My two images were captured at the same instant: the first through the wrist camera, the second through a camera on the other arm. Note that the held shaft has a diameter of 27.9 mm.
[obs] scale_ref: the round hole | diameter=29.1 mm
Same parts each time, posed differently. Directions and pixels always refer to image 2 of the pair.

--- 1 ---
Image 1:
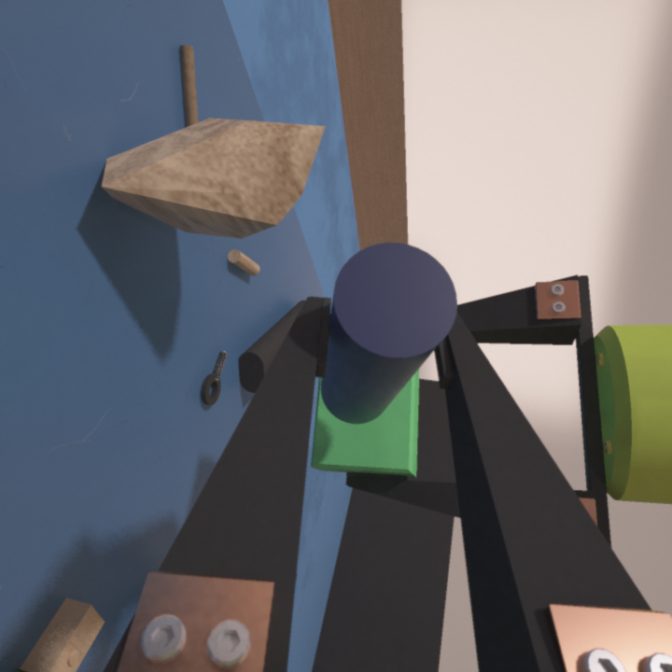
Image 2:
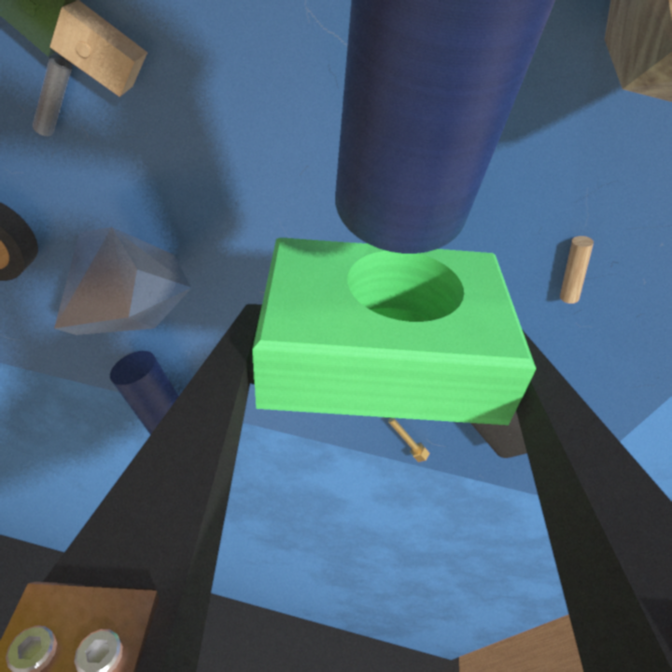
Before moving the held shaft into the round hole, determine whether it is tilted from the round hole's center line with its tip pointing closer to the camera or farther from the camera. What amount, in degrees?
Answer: Farther, 16.2°

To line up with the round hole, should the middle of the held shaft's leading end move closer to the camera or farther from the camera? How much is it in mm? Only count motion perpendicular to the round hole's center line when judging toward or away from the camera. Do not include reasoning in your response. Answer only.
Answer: Farther, 5.7 mm

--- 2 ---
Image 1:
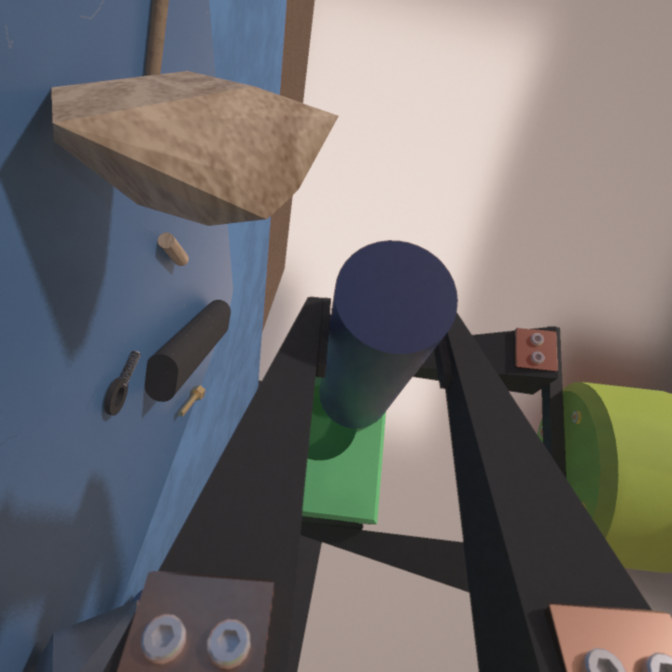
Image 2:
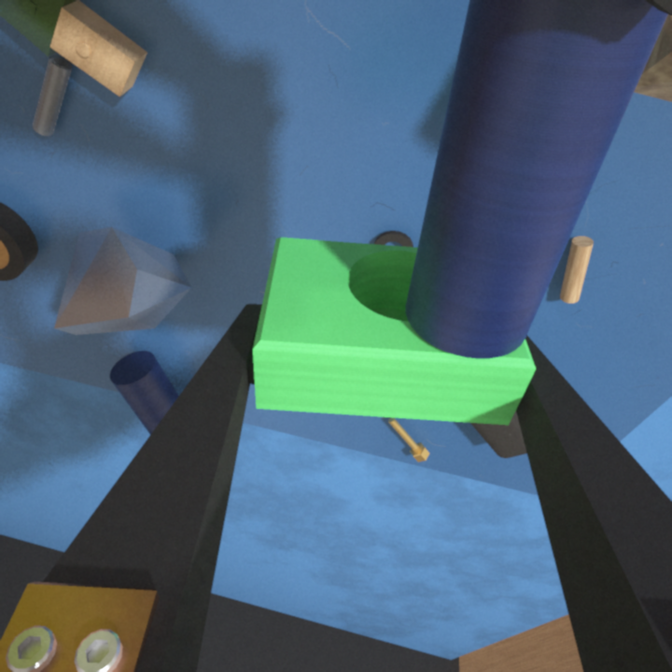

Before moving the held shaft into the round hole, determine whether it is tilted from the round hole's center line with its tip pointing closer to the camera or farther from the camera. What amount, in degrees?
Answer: 0.0°

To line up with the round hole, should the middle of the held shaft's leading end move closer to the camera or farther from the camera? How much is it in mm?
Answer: Farther, 8.4 mm

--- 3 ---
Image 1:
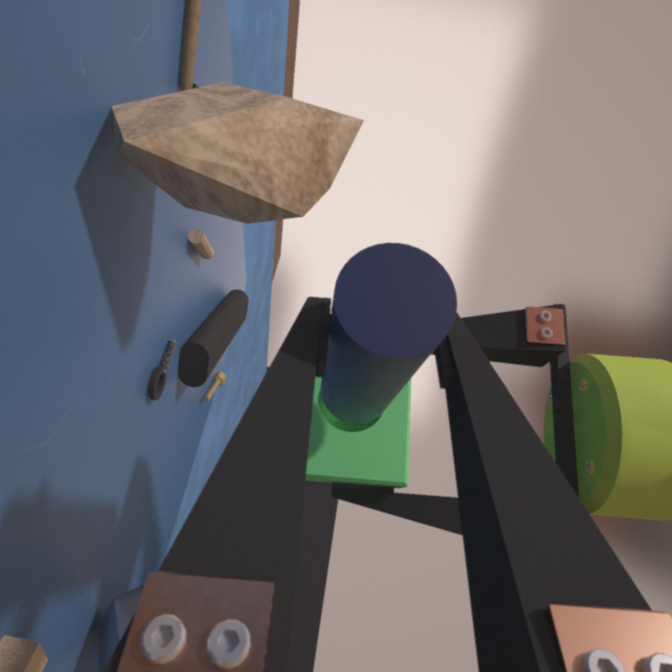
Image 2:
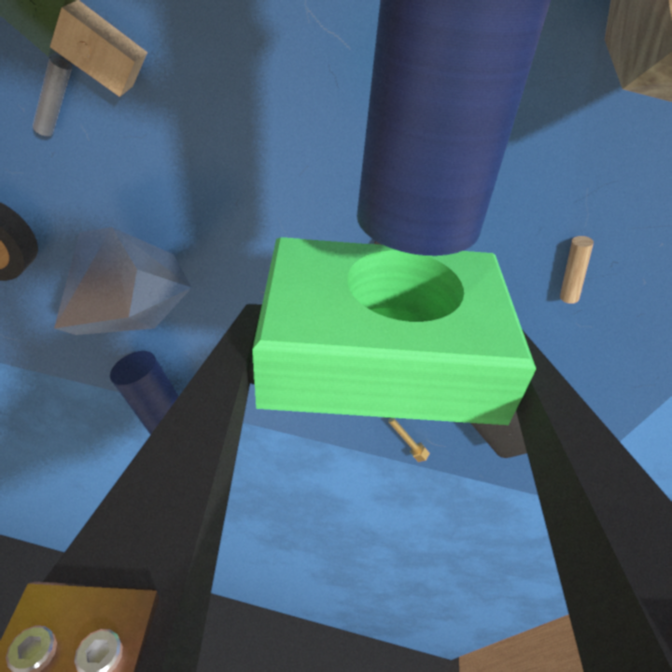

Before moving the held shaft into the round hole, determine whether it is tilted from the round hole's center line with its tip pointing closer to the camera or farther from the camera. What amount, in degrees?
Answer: 0.0°

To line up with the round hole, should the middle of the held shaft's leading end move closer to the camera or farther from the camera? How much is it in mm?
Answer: 0.0 mm

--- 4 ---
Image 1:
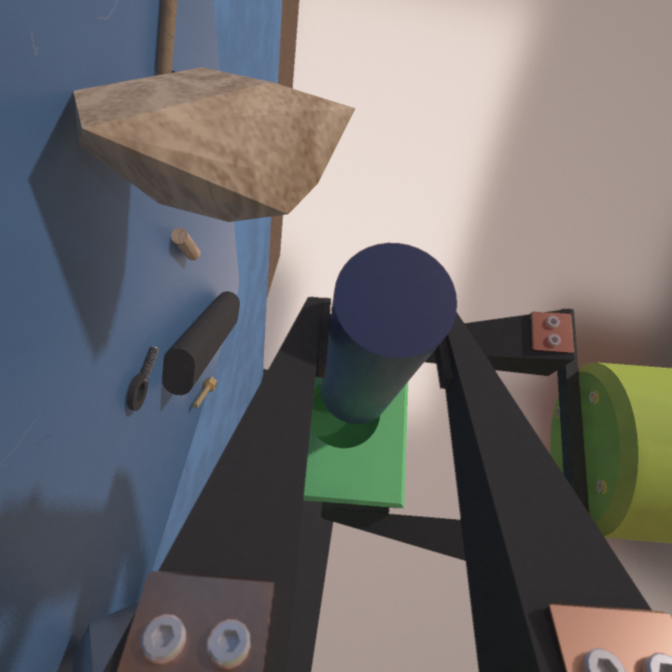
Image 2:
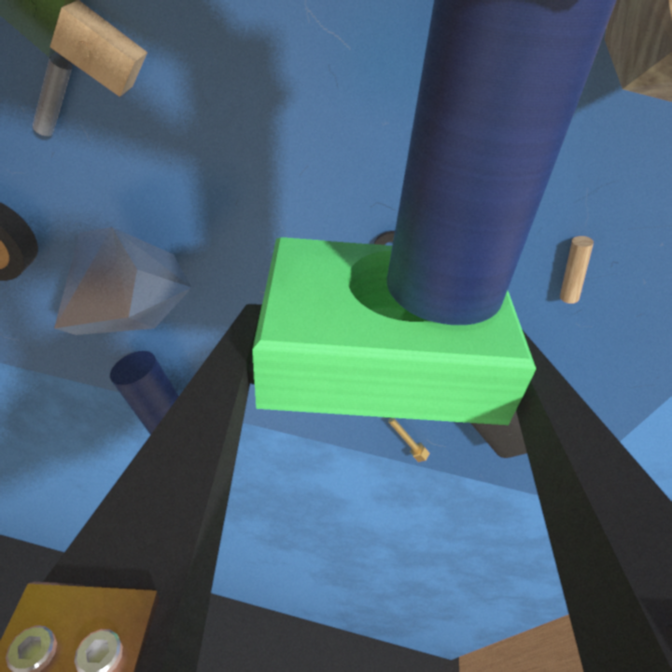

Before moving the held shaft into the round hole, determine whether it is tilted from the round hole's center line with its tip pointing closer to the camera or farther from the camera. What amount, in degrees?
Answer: 0.0°

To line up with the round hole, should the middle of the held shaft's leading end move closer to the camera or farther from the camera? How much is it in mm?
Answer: Farther, 1.9 mm
